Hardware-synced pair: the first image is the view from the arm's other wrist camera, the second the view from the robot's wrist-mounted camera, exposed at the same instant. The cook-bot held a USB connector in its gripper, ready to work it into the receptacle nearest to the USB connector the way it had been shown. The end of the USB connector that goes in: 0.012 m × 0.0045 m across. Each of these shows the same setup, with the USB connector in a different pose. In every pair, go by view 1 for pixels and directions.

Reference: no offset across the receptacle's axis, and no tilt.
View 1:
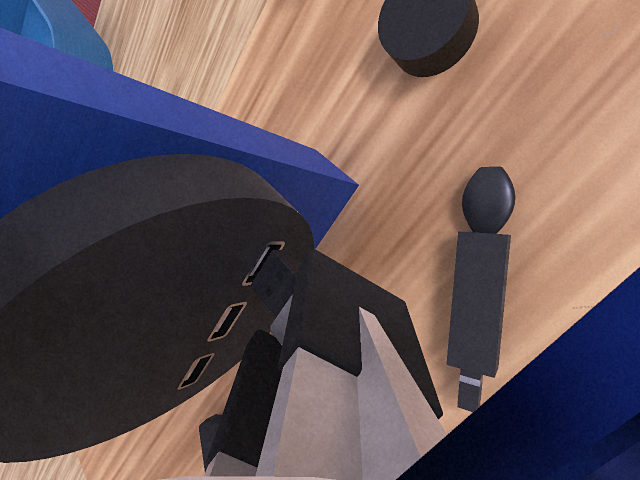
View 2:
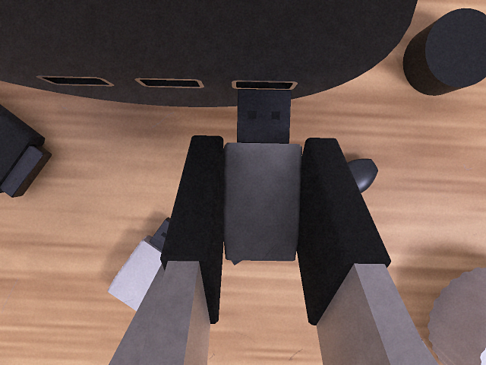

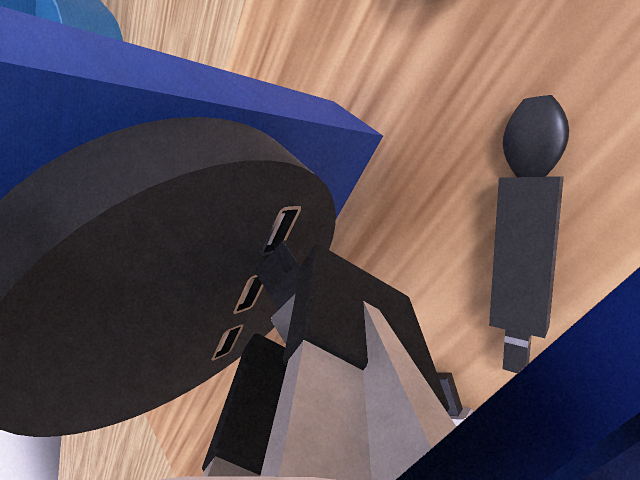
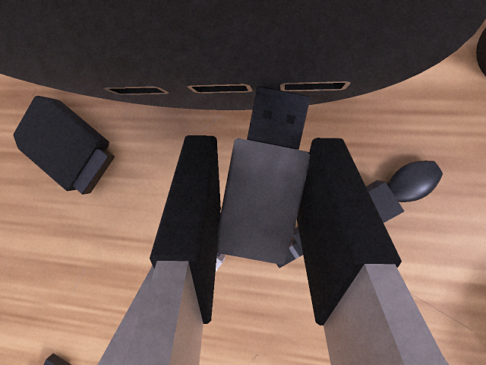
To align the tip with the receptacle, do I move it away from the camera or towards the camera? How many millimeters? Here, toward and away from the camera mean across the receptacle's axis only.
towards, 4.3 mm
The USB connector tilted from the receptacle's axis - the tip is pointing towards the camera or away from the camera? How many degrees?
towards, 6.8°
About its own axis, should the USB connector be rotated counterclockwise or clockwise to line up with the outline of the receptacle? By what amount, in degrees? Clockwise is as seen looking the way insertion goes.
counterclockwise, 9.9°
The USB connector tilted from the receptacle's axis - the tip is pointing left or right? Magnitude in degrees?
right, 7.6°
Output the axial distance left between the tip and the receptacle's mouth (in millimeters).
1.2 mm

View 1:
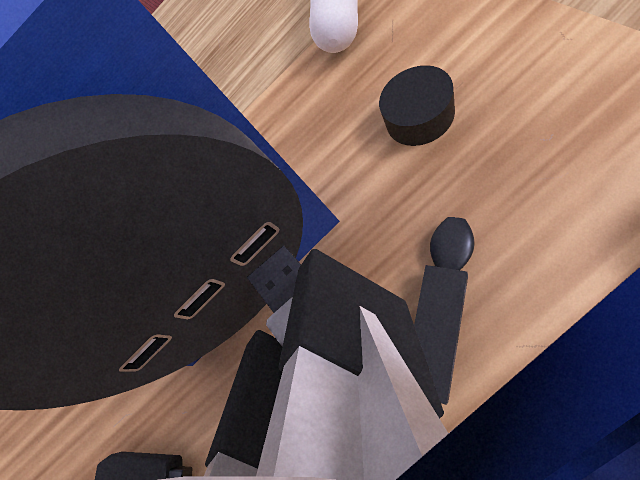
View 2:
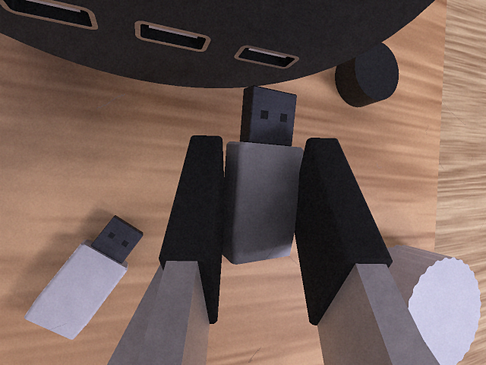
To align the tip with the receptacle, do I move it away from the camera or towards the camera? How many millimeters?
away, 2.2 mm
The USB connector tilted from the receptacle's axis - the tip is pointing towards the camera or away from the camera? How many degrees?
towards, 7.7°
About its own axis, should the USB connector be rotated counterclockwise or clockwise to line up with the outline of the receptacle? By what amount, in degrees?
counterclockwise, 8.3°
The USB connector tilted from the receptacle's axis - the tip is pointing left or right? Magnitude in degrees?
left, 1.7°
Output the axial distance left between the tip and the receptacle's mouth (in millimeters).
8.6 mm

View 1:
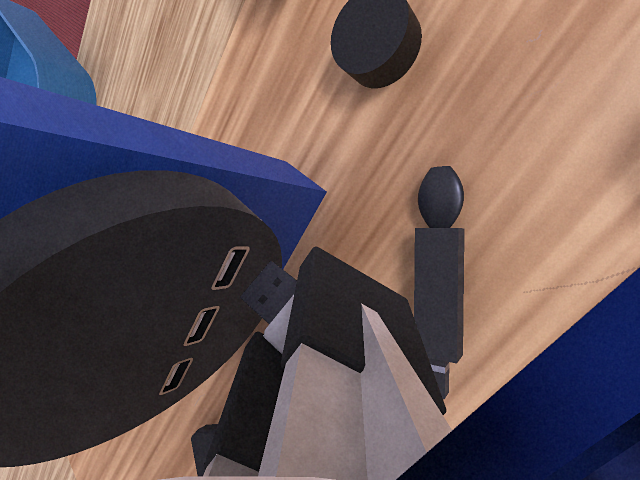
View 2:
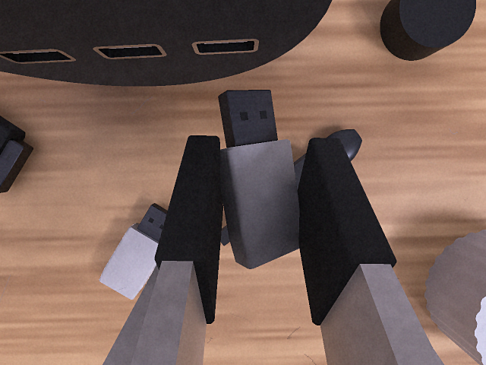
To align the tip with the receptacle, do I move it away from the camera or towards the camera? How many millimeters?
away, 2.3 mm
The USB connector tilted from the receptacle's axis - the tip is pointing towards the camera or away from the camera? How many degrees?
away, 3.2°
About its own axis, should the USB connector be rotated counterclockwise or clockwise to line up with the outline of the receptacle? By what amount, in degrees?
counterclockwise, 30.9°
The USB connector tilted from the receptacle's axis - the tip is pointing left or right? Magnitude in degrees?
left, 5.3°
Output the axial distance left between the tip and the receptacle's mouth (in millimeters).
10.2 mm

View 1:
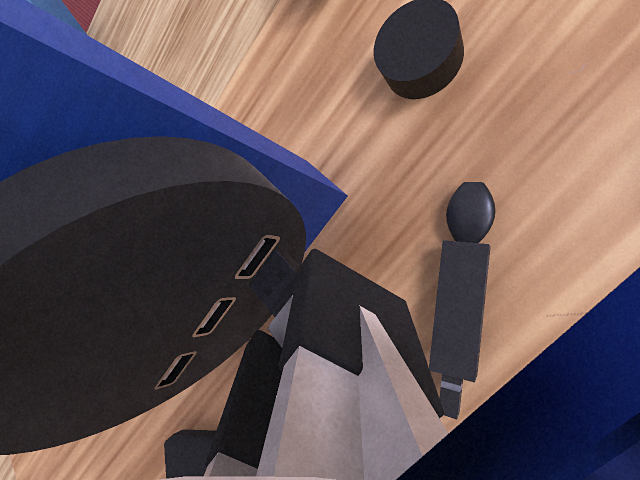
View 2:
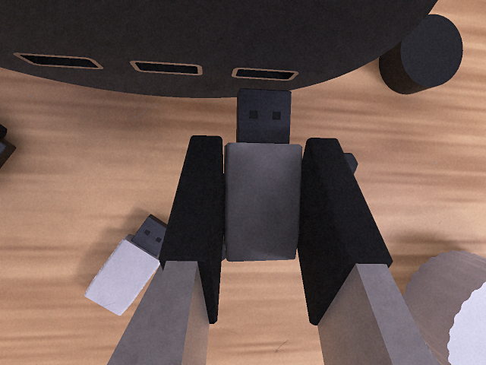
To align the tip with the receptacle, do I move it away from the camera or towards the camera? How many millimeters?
towards, 0.3 mm
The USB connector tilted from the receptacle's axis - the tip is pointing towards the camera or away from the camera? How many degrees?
0.0°
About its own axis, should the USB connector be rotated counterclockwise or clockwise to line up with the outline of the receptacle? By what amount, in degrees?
0.0°
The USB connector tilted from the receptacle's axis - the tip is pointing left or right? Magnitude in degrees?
0.0°
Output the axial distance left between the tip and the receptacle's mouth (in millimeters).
3.7 mm
